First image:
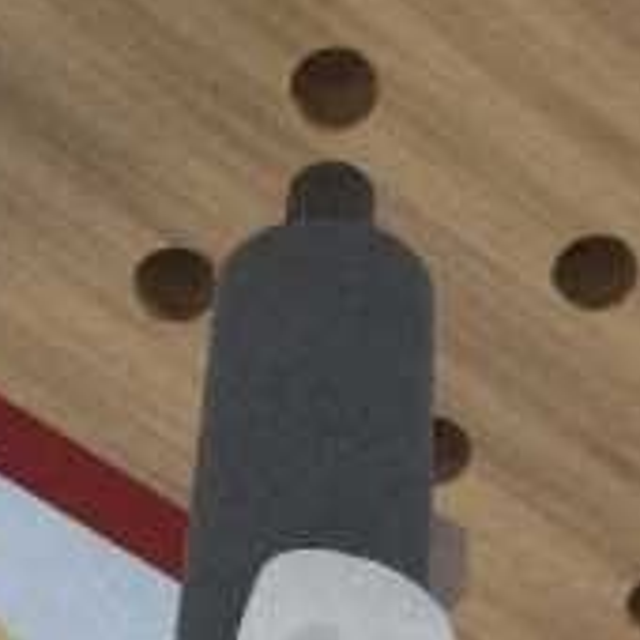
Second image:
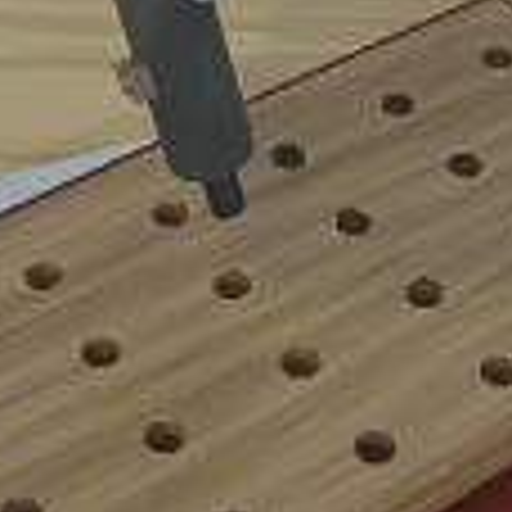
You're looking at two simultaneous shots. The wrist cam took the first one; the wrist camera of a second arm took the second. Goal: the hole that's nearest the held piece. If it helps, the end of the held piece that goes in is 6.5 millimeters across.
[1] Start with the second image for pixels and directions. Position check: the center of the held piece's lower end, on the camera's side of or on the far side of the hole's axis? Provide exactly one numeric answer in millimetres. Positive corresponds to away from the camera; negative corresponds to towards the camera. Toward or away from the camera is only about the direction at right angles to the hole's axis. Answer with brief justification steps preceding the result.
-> The second image: tip at (228, 208), hole at (232, 283)
The first image: tip at (331, 193), hole at (334, 90)
Let g be the gap along the axis, d the offset away from the second image's camera, and s the offset to the right in the second image
s ≈ -0.2 mm
In the second image it looks 13.1 mm out along the axis: 0.66 g + 0.75 d = 13.1
In the first image it looks -1.3 mm across the axis (right is positive): -0.98 d - 0.2 s = -1.3
Solving: g = 18.3 mm, d = 1.4 mm
So: 1.4

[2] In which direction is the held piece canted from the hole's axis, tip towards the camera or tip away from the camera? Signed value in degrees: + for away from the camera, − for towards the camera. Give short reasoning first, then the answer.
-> If it were straight, the held piece would be seen about 44° from end-on
It's seen about 56° from end-on
Its tail end leans 56 - 44 = 12° away from the camera, so its tip points towards the camera
So: -12

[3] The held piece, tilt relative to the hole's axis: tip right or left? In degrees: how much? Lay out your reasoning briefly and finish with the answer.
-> Tip at (228, 208)
30 mm back along its center line: (183, 61)
If it were straight, that would be at (225, 76)
The difference has a component of 42.5 px left
At about 6.16 px/mm, that's 42.5 / 6.16 = 6.9 mm
Its tail end leans asin(6.9 / 30) = 13° that way, so its tip points right
So: 13° right
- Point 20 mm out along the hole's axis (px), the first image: (350, 193)
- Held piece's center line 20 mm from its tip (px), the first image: (318, 388)
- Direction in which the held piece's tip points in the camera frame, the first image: [0.09, -0.73, 0.67]
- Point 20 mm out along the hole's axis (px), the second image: (230, 207)
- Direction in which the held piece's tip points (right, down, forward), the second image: [0.21, 0.79, 0.58]
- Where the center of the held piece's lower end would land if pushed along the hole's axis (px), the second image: (230, 278)
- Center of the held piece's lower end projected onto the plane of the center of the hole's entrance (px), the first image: (318, 99)

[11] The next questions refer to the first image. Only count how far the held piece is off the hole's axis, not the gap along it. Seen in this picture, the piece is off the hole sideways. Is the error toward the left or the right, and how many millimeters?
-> Toward the left, 1.3 mm

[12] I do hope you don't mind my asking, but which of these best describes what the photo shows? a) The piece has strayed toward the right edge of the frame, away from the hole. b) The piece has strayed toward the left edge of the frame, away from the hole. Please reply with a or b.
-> b
